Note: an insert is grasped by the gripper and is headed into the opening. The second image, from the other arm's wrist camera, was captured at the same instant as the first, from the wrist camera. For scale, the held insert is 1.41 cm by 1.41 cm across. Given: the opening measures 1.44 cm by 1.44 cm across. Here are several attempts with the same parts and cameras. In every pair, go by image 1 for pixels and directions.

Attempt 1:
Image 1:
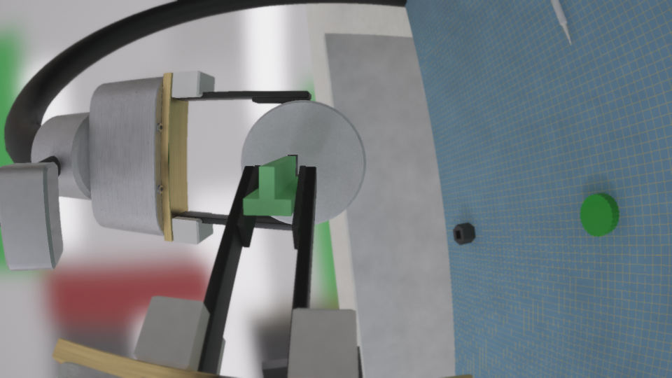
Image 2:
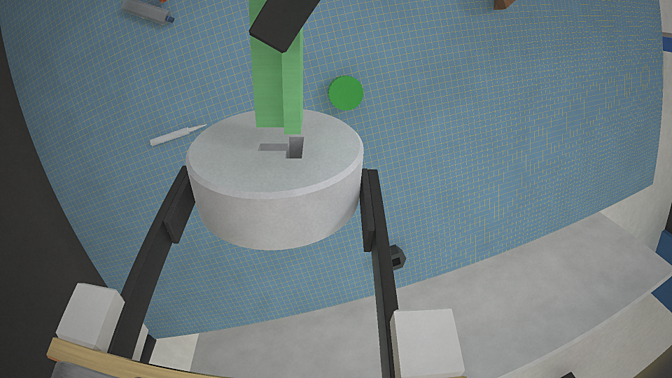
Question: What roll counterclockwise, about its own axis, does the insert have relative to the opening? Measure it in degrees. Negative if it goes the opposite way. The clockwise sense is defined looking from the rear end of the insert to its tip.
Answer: 0.0

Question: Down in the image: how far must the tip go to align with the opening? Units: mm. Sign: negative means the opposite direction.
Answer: 0.0

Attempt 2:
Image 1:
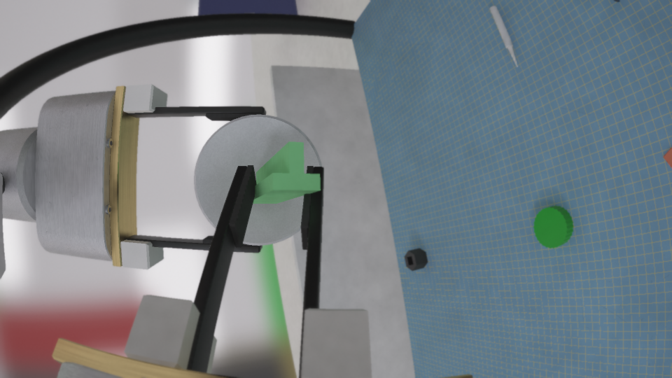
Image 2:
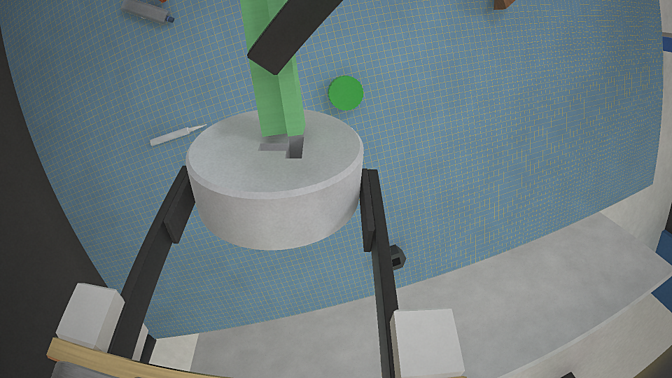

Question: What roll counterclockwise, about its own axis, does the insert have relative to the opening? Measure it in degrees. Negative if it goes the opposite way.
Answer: 0.0

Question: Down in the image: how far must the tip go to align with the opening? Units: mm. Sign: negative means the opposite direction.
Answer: -0.5

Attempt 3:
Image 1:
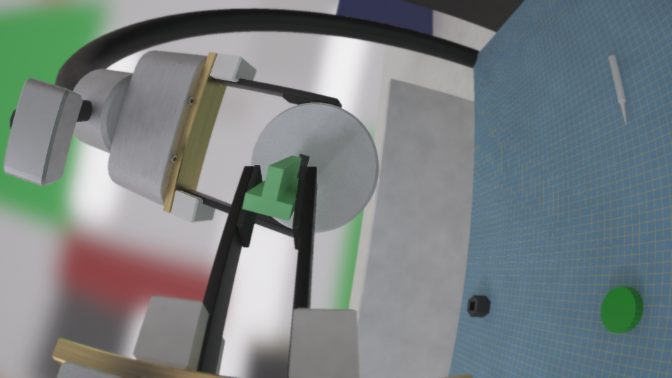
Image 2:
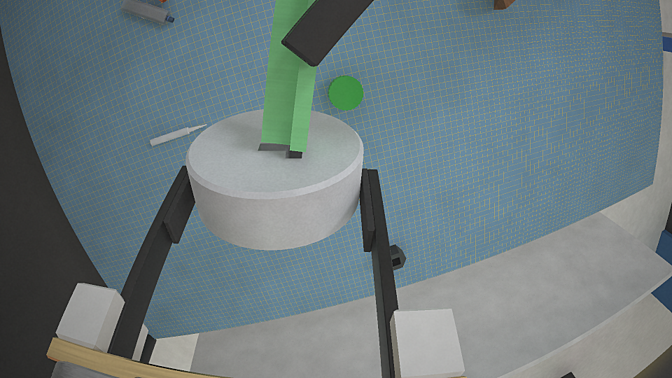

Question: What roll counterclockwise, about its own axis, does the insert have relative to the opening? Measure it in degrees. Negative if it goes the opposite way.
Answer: 0.0

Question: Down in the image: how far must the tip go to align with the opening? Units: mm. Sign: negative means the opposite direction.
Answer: -0.8

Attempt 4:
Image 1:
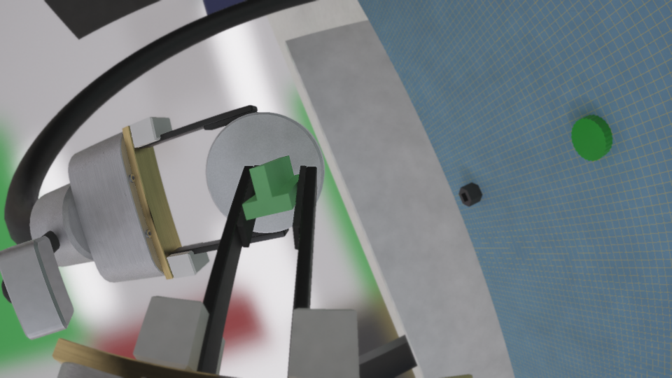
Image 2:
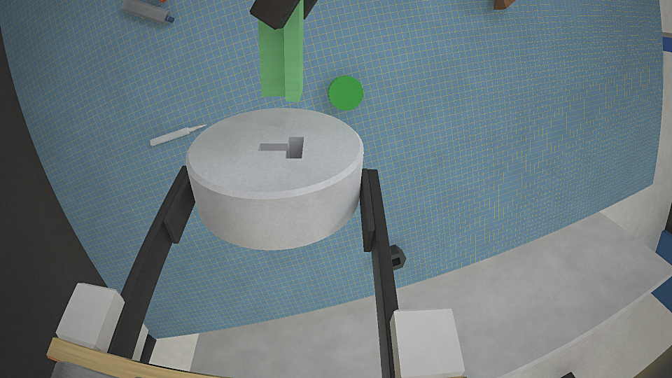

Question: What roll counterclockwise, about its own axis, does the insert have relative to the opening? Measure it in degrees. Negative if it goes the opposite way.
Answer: -1.9

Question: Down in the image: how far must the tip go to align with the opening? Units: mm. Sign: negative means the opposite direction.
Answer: 6.1

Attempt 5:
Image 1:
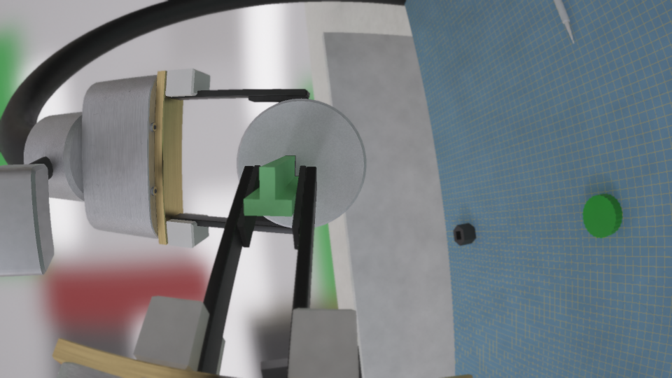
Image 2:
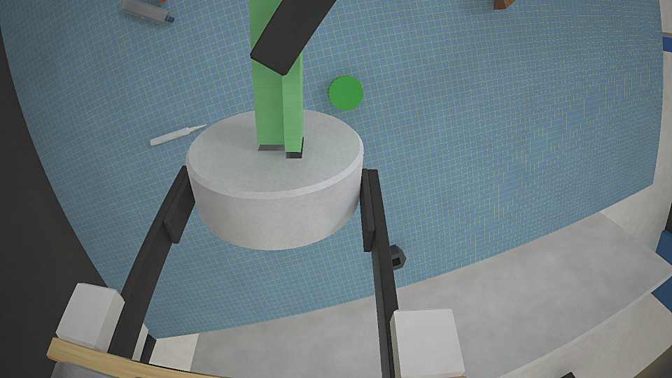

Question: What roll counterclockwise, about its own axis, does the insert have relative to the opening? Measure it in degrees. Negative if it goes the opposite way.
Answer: 0.0

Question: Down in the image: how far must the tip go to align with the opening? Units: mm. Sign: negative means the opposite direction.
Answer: 0.1

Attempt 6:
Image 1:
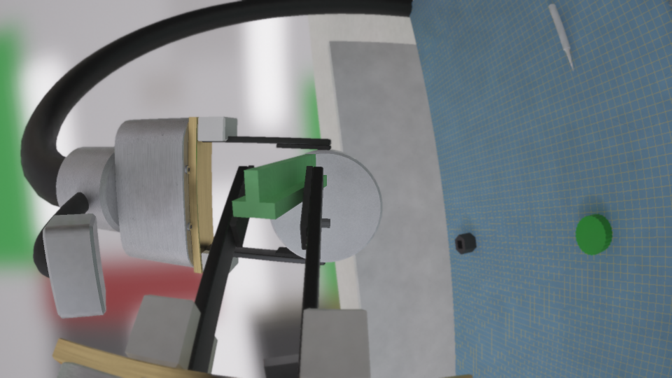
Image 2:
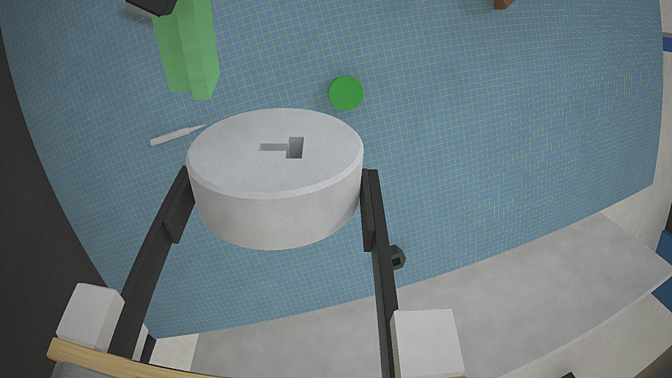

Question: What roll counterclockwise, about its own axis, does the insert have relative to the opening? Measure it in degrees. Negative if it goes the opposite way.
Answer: 1.8

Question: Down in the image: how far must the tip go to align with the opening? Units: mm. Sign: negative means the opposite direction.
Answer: 25.9
